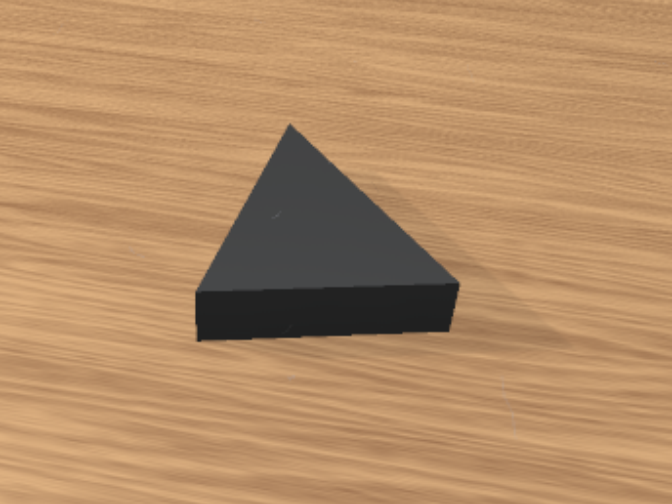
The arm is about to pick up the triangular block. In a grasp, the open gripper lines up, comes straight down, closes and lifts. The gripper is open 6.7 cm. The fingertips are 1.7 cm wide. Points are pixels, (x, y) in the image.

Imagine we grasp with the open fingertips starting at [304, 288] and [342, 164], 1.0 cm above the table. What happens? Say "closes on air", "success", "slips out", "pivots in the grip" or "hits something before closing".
hits something before closing
